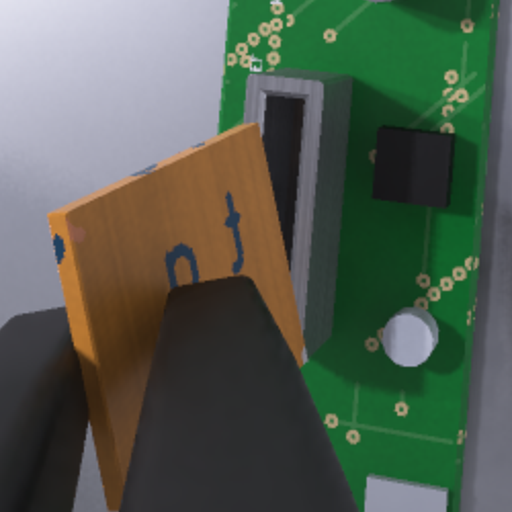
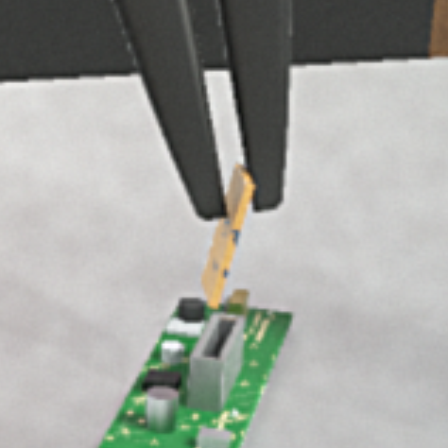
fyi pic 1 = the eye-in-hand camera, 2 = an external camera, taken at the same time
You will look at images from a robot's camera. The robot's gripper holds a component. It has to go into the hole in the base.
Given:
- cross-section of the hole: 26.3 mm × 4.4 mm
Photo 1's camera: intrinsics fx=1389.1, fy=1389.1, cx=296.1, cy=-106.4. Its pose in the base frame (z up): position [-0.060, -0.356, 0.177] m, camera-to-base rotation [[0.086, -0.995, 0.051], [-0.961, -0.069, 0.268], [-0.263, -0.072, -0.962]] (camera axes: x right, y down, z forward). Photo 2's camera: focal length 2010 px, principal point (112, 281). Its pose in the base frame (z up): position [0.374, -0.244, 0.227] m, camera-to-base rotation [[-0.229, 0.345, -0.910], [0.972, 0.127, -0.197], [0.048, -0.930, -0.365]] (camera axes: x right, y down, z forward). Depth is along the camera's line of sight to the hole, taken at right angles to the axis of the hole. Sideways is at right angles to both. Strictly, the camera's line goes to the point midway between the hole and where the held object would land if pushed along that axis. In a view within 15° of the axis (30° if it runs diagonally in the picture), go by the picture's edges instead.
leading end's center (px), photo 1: (275, 241)
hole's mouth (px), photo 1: (273, 219)
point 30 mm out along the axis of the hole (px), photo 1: (176, 273)
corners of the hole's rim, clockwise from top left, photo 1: (264, 95), (303, 99), (282, 346), (243, 340)
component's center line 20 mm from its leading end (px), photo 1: (167, 310)
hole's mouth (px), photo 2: (218, 336)
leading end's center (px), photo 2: (208, 294)
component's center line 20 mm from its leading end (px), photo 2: (231, 219)
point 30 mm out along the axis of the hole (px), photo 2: (226, 224)
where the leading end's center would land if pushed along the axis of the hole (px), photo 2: (205, 334)
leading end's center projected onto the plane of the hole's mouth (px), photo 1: (303, 224)
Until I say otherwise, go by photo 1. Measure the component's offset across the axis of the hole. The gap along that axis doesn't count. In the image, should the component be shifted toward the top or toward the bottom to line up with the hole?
Toward the top
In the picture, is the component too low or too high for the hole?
It's too low in the picture.
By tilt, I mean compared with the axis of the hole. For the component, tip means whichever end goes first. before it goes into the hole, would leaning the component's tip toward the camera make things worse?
yes
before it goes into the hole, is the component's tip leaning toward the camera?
yes
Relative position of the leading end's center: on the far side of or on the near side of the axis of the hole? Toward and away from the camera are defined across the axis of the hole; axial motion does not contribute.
near side
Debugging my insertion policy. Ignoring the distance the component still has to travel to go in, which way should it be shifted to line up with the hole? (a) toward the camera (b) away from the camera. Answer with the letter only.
b
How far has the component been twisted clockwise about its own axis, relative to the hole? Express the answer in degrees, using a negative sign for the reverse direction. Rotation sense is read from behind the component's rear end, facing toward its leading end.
-15
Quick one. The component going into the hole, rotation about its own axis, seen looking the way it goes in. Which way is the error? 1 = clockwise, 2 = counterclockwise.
2
